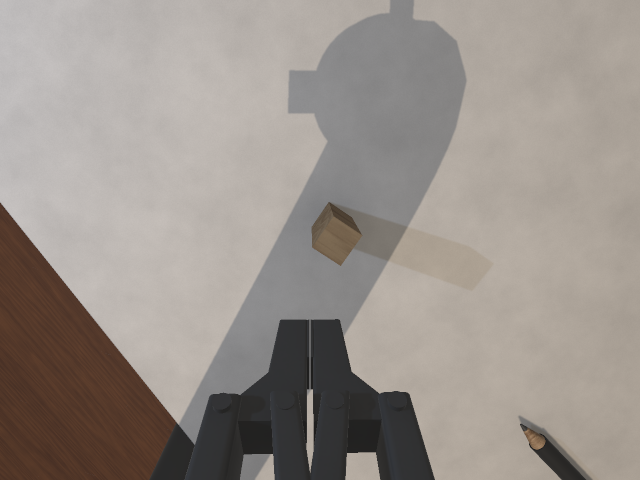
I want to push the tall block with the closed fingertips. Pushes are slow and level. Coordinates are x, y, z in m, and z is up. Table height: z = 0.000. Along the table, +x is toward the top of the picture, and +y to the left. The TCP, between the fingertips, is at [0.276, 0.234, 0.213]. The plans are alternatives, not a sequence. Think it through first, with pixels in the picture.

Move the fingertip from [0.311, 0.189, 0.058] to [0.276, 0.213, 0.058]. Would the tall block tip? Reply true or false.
Center of mass: [334, 230]
Path: [376, 180] to [340, 232]
The push is 0.058 m up, and the edge of the base is 0.013 m past the center of mass.
Tipping takes table friction over about 0.2, and most tables have more.
Answer: true

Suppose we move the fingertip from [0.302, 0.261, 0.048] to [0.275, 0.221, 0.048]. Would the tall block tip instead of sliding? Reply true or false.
Center of mass: [334, 230]
Path: [269, 191] to [328, 230]
The push is 0.048 m up, and the edge of the base is 0.012 m past the center of mass.
Tipping takes table friction over about 0.2, and most tables have more.
Answer: true
